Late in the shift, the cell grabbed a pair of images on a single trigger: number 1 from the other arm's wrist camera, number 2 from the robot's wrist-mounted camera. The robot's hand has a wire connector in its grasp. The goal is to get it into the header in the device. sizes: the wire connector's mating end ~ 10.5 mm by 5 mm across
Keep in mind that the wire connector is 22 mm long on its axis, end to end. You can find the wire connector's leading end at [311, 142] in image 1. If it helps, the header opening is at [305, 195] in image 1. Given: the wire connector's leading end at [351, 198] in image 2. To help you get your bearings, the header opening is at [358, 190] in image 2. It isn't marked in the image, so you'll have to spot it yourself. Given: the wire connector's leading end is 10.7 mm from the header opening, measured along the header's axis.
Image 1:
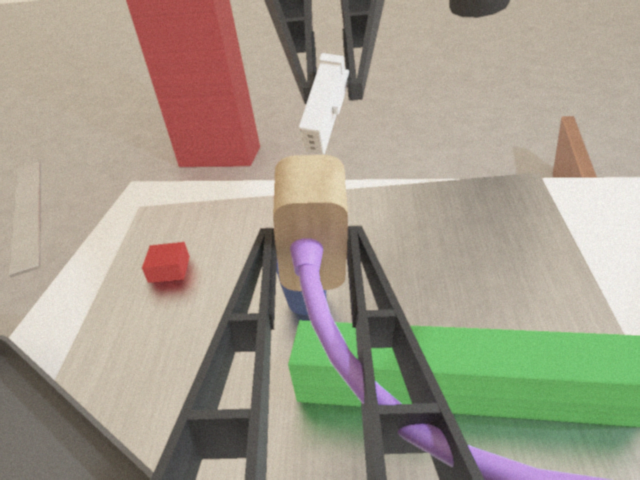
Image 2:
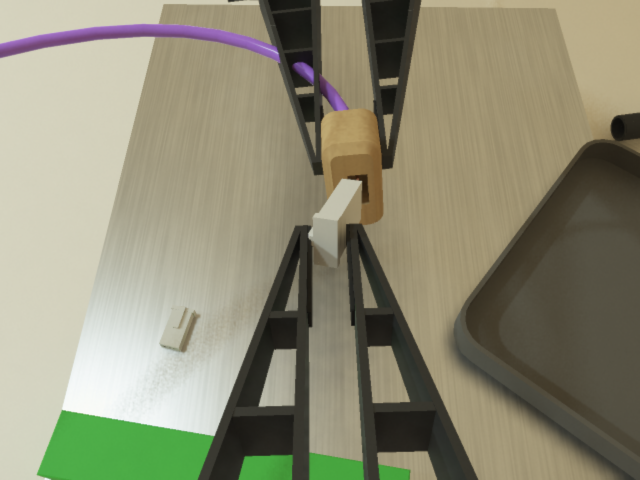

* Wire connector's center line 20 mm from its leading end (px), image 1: [332, 76]
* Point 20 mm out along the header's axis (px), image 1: [305, 140]
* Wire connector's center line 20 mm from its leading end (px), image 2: [327, 239]
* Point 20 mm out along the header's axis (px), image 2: [362, 245]
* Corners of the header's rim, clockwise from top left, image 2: [346, 175], [367, 174], [369, 204], [349, 205]
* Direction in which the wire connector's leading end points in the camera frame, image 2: [0.31, -0.50, 0.81]
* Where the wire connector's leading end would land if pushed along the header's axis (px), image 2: [350, 170]
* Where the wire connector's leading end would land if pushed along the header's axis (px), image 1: [312, 173]
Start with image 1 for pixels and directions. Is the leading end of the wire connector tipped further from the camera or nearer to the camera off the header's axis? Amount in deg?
Further, 18°
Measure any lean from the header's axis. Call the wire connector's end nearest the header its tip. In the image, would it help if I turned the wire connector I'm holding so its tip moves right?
Yes
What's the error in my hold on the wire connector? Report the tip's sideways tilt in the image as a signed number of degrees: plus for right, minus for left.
-16°
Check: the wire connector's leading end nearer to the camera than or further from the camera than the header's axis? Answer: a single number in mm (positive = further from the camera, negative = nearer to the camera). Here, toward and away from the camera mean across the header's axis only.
-7
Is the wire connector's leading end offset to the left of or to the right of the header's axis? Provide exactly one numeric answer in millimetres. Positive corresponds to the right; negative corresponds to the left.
+2
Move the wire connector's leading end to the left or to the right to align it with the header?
Left
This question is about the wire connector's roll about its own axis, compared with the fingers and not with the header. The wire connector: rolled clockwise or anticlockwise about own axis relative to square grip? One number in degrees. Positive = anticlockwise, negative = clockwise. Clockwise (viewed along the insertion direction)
-2
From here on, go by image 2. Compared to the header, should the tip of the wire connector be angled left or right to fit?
Left.
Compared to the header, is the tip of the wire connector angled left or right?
Right.
